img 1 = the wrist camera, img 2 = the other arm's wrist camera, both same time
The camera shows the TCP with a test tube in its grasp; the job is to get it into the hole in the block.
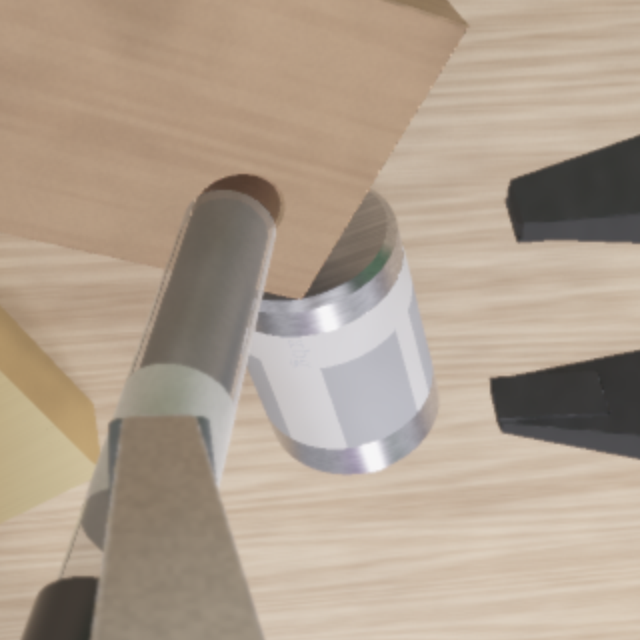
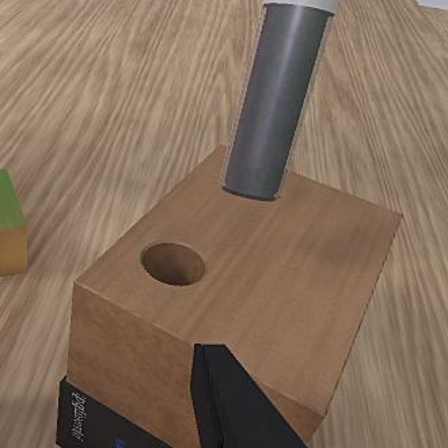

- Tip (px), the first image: [229, 224]
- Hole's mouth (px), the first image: [237, 213]
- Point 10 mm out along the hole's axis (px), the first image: [249, 249]
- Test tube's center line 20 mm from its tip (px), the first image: [204, 311]
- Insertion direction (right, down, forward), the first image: [-0.12, -0.59, 0.80]
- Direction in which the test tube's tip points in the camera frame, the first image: [0.25, -0.58, 0.78]
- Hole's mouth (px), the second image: [174, 261]
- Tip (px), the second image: [248, 193]
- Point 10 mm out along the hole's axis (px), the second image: [182, 229]
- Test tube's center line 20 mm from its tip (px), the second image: [273, 101]
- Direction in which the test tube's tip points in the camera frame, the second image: [-0.16, 0.91, 0.37]
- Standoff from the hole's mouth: 19.3 mm
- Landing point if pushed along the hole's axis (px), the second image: [227, 256]
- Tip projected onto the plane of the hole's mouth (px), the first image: [206, 154]
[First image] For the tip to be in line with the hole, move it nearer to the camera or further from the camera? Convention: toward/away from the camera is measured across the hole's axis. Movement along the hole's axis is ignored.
Further
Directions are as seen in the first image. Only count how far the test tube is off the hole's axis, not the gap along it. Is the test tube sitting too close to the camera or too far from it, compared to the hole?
Too close
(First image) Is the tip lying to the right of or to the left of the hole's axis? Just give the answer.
Left
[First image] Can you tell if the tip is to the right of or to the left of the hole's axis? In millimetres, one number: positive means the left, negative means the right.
1.7
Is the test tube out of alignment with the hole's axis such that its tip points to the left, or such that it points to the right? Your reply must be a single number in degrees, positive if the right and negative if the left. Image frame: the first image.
21
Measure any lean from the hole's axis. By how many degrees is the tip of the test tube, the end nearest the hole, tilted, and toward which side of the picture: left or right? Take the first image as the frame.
21° to the right
